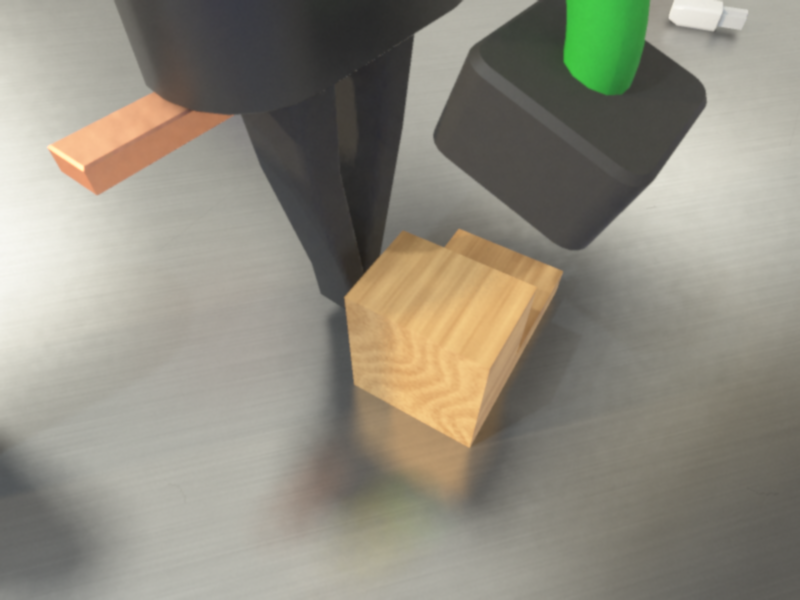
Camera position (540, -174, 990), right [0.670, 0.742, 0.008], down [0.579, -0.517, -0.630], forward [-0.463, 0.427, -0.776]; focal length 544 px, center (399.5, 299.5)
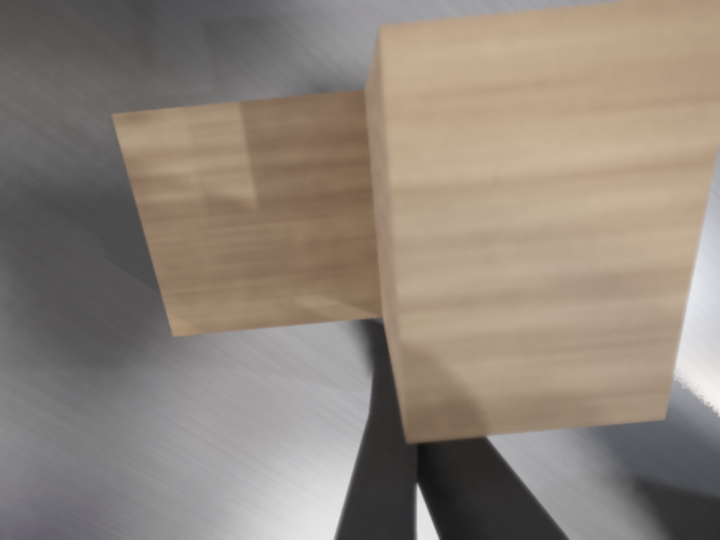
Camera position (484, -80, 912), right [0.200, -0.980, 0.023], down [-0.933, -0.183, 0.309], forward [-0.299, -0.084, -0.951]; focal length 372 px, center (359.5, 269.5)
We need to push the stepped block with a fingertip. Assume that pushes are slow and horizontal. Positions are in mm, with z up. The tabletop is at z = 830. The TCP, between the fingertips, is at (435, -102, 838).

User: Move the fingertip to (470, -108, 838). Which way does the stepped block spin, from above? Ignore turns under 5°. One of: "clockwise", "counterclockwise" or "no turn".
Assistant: counterclockwise
